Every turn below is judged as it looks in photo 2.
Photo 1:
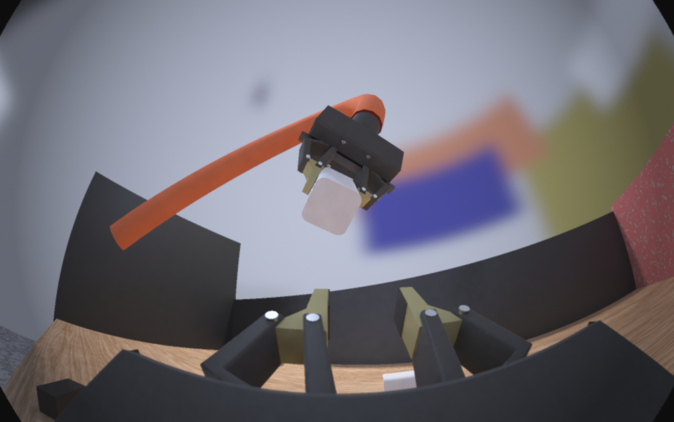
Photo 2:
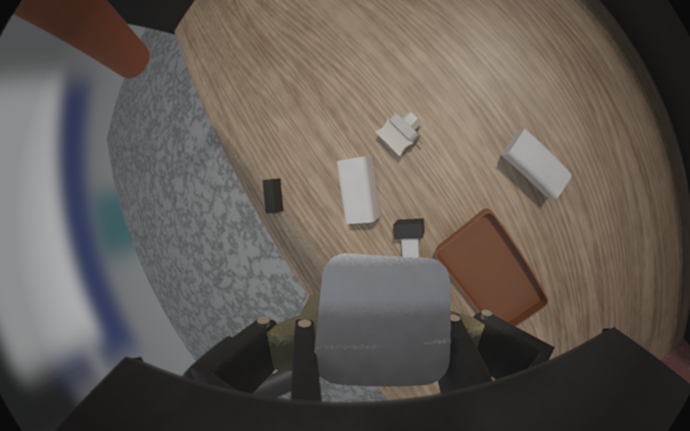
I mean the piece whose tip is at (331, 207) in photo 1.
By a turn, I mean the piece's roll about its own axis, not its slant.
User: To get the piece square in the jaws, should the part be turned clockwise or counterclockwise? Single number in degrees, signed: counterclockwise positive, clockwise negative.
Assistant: 4

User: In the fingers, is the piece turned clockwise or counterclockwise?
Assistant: Clockwise

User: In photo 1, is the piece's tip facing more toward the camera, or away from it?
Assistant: Toward
